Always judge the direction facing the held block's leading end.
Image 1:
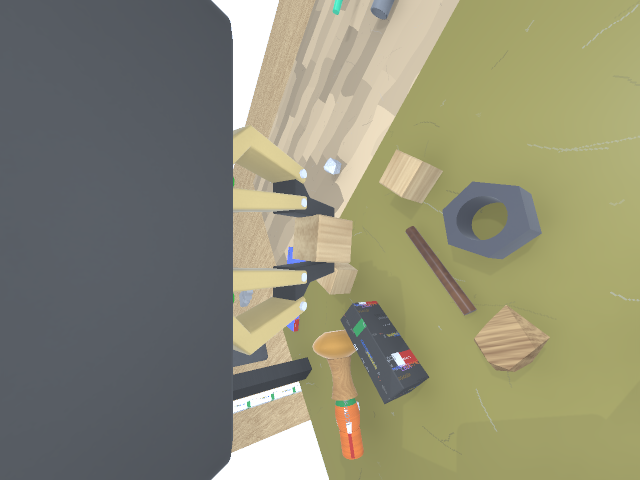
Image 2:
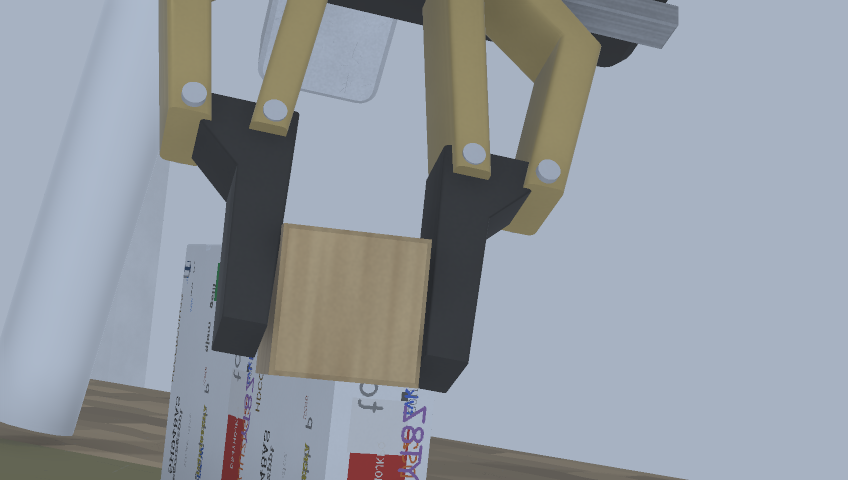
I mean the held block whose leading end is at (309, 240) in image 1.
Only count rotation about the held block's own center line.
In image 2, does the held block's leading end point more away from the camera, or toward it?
toward
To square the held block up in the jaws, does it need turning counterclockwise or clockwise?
clockwise
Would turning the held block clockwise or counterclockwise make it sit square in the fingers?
clockwise
